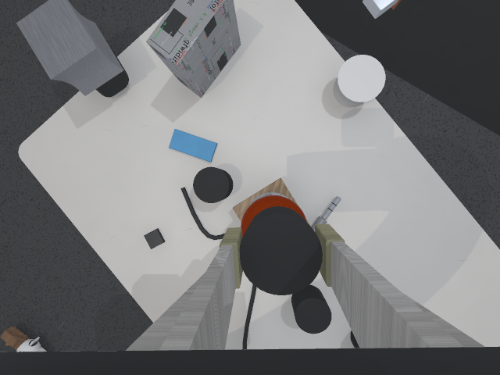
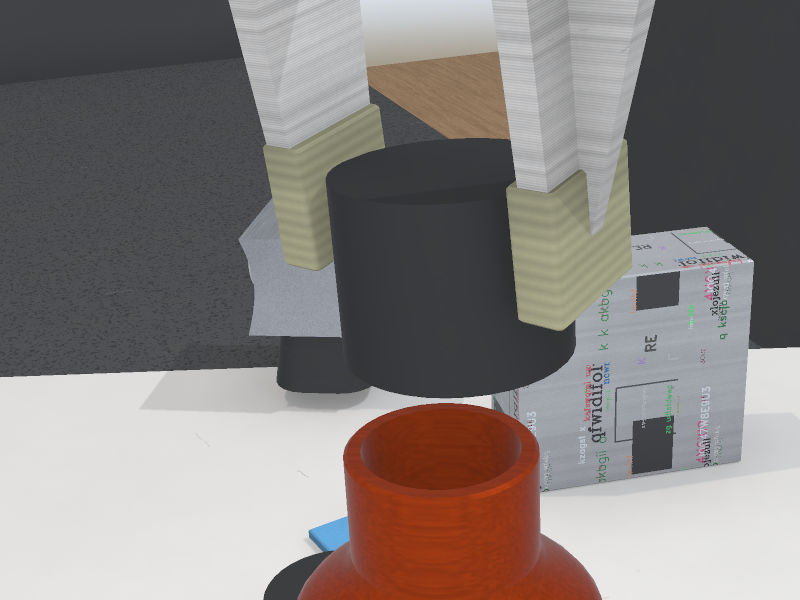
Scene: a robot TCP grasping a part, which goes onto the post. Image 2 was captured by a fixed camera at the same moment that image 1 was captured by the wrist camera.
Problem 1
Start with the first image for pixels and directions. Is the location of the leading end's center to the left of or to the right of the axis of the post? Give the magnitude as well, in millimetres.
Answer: right, 0.5 mm

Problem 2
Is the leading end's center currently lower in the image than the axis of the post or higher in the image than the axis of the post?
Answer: higher
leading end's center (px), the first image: [278, 237]
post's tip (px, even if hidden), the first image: [276, 239]
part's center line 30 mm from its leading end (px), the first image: [280, 254]
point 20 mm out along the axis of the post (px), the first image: [277, 248]
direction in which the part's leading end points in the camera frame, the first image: [0.09, -0.03, 1.00]
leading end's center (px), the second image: [459, 347]
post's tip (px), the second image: [440, 447]
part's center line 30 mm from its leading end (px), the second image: [447, 169]
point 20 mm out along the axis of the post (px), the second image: [436, 337]
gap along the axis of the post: 16.2 mm
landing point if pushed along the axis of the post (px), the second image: [462, 435]
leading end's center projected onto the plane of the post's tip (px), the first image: [276, 231]

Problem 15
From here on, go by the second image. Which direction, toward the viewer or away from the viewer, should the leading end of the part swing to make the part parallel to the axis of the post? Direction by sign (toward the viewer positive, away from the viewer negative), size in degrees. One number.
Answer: -1

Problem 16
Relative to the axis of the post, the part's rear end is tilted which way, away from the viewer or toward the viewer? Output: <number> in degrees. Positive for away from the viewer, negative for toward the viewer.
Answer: +1
